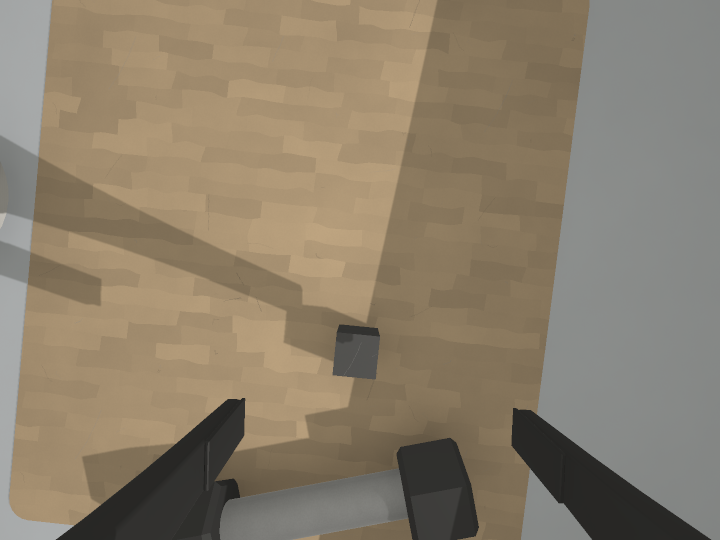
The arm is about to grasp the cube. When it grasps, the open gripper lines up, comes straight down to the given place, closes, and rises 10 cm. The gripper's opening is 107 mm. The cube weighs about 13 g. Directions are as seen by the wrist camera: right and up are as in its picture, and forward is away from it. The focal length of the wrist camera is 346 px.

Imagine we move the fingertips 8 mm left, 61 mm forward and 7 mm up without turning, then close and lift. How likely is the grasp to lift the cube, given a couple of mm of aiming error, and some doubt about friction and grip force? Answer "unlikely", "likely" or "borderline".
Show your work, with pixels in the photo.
Open fingertips: (265, 360) and (451, 367)
Their height above the table: 16 mm
Way in: clear.
The fingers overlap it by 8 mm from their tips.
Width at the pads: 23 mm
Once gripped, the pads press on it head-on.
Weight: about 13 g
Center of mass: (356, 350), 7 mm horizontally from the middle of where it's gripped
The pads can hold that.
Answer: likely
